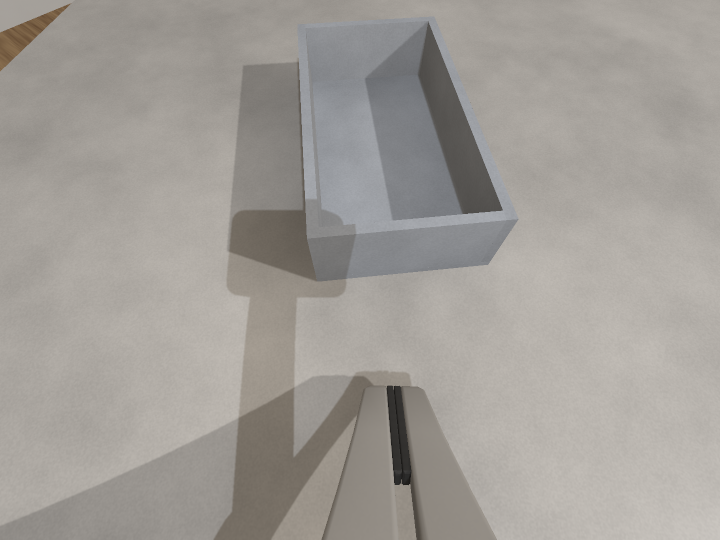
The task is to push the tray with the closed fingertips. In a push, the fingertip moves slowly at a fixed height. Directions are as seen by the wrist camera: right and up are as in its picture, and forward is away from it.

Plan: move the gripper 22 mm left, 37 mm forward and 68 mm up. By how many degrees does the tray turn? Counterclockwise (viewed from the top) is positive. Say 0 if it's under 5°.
-13

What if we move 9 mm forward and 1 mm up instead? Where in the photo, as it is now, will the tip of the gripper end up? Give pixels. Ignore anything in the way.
[390, 378]
